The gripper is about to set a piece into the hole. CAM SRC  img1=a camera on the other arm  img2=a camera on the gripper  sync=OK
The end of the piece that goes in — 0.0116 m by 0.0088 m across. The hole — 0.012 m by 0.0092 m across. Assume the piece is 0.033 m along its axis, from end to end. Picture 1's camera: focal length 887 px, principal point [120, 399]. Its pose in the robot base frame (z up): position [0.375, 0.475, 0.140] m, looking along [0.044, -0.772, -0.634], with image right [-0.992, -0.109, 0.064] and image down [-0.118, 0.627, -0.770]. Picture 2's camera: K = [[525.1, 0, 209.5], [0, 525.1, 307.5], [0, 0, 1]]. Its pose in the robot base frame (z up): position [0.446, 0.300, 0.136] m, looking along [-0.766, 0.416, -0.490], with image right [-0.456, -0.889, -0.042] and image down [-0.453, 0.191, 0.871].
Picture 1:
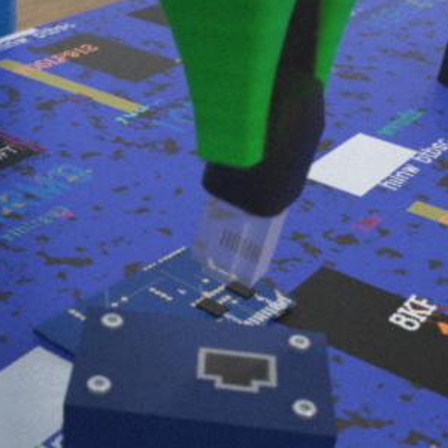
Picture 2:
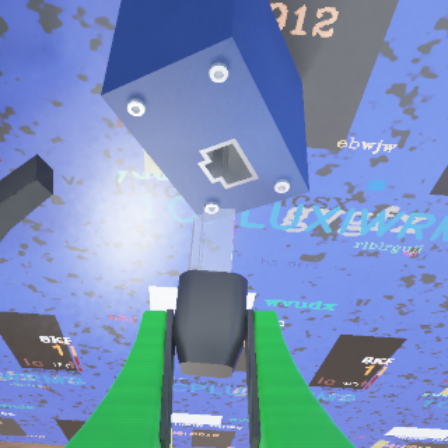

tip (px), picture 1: [228, 265]
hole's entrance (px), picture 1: [237, 366]
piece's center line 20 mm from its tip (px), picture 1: [259, 161]
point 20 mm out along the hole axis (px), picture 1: [254, 273]
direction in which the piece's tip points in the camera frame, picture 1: [-0.15, 0.69, 0.71]
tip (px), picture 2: [219, 221]
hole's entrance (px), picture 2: [229, 164]
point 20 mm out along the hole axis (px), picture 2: [227, 230]
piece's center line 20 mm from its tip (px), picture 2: [211, 306]
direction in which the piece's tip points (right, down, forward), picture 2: [0.08, -0.93, 0.37]
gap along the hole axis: 20.9 mm
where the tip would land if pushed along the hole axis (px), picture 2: [222, 152]
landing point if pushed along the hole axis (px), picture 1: [212, 363]
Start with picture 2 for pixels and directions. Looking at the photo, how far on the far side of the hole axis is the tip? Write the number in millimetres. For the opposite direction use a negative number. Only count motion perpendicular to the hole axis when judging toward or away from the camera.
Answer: -4.1
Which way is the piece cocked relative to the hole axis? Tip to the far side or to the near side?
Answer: near side
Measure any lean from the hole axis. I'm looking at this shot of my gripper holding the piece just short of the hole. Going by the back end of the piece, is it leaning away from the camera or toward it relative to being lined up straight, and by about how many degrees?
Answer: Away from the camera, 8°
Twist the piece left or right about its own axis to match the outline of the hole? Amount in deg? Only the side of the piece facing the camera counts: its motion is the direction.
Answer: left, 27°
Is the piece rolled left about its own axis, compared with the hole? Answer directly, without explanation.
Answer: no
